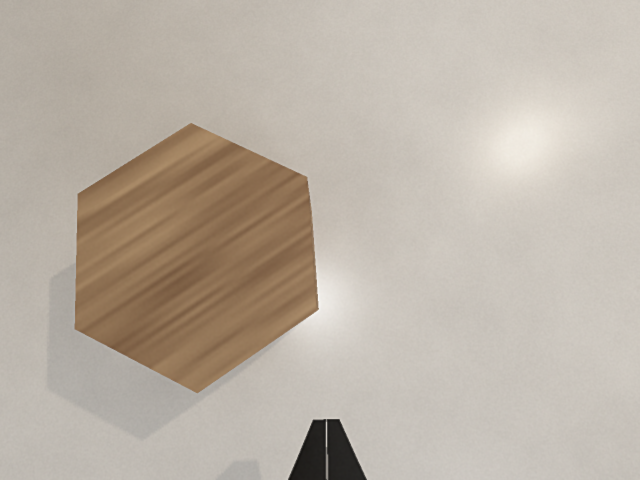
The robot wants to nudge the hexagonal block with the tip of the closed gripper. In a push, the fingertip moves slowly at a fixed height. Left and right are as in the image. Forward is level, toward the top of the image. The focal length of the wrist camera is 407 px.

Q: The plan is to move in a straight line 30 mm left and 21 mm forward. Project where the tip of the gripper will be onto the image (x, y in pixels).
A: (197, 348)

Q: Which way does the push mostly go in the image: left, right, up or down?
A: left

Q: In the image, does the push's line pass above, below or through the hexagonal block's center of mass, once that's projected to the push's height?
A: Below it

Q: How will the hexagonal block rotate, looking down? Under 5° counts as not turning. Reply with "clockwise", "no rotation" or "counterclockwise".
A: clockwise
